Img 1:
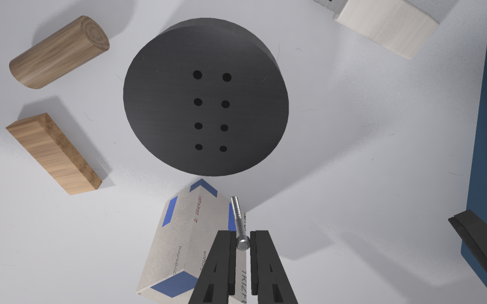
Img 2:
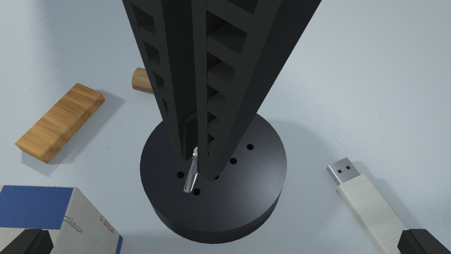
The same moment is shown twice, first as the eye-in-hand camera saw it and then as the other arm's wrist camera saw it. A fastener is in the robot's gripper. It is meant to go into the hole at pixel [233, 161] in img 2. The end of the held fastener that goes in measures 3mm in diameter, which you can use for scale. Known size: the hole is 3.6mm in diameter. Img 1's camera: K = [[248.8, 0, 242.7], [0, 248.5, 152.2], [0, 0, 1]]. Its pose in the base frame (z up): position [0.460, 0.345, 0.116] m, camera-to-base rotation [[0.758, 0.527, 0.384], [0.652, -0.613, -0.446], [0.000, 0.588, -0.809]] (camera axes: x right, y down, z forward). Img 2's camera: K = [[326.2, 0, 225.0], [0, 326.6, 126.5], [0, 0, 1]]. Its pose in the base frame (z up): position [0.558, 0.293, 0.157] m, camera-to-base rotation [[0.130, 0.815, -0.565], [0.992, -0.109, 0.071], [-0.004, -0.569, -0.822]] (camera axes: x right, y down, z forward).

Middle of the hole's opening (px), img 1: (225, 104)
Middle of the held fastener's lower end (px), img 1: (234, 198)
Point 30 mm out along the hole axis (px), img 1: (220, 144)
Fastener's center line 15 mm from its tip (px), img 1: (239, 222)
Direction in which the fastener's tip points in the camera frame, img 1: [-0.15, -0.41, 0.90]
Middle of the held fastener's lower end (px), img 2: (187, 189)
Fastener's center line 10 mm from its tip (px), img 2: (191, 176)
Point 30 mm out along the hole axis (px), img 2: (234, 125)
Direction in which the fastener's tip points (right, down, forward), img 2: [-0.24, 0.59, 0.77]
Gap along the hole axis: 25 mm
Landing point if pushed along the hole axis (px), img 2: (193, 212)
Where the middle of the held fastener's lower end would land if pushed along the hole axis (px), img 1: (235, 161)
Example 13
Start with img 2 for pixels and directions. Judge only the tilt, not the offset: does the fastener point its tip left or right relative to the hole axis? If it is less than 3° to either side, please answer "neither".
Left
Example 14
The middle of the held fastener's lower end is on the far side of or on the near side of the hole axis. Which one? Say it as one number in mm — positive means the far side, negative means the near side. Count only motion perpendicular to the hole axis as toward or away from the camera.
-24
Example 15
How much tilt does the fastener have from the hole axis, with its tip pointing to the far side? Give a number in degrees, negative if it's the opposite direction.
-1
